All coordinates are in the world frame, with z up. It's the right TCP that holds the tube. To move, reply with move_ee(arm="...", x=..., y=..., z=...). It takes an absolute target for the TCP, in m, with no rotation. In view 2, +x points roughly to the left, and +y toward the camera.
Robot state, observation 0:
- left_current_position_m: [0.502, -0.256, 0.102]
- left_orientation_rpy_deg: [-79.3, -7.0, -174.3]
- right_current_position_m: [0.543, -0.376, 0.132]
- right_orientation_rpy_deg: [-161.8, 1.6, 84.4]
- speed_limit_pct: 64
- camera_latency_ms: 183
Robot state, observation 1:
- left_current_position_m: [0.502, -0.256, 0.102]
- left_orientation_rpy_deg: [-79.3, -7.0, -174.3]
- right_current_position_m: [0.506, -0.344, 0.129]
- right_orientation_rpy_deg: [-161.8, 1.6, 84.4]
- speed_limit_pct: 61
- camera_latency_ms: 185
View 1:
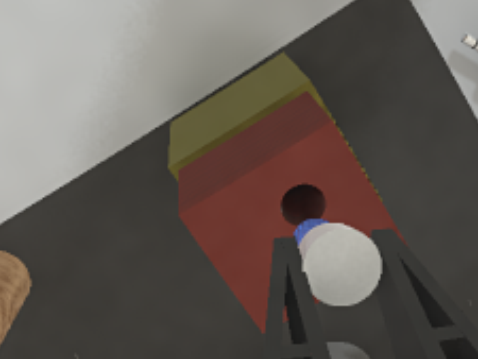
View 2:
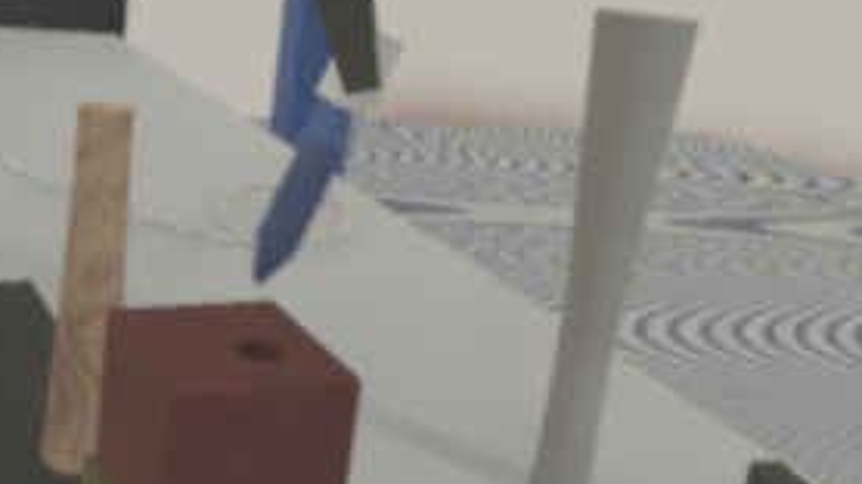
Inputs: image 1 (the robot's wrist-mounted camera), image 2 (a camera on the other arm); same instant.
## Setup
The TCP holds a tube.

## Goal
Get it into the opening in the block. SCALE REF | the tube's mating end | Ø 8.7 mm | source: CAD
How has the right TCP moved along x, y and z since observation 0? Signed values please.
[-0.037, 0.032, -0.003]

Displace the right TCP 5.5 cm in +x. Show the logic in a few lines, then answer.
Now at [0.506, -0.344, 0.129]
Move by [0.055, 0.000, 0.000]
x: 0.506 + 0.055 = 0.561
y: -0.344 + 0.000 = -0.344
z: 0.129 + 0.000 = 0.129
Answer: move_ee(arm="right", x=0.561, y=-0.344, z=0.129)
